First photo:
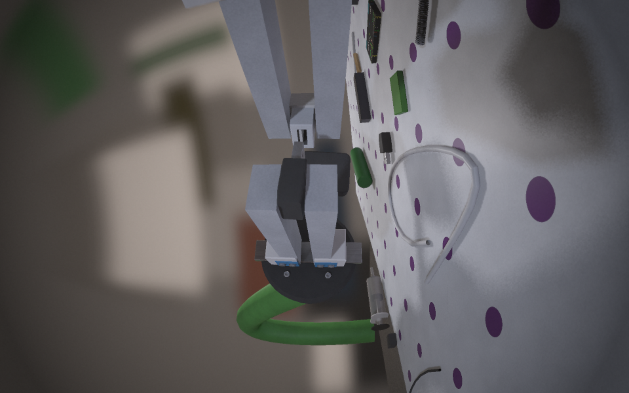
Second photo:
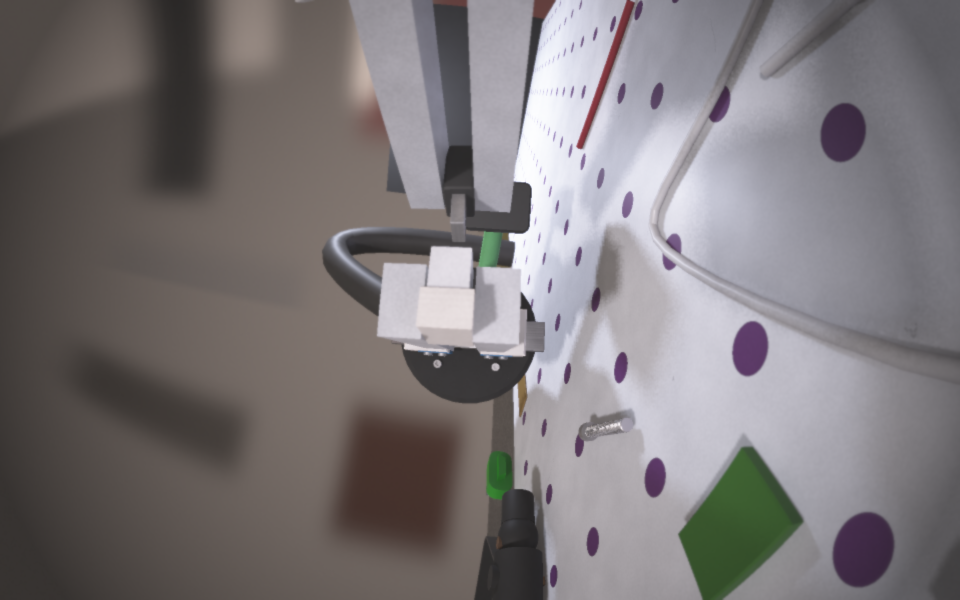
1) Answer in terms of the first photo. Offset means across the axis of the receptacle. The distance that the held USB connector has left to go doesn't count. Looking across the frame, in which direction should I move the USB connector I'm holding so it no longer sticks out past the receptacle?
To the right.
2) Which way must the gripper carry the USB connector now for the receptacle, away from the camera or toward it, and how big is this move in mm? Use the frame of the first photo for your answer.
Away from the camera, 5.1 mm.
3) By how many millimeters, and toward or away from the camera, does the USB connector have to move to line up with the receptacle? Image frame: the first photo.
5.1 mm away from the camera.
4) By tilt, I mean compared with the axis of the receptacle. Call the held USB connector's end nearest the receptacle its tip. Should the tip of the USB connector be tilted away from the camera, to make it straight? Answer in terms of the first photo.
No
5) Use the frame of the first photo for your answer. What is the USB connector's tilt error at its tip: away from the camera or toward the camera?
The tip is off by 3° away from the camera.
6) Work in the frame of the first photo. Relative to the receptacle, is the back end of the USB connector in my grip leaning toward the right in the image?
No
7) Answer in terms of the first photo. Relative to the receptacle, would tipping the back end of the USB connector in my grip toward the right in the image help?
Yes
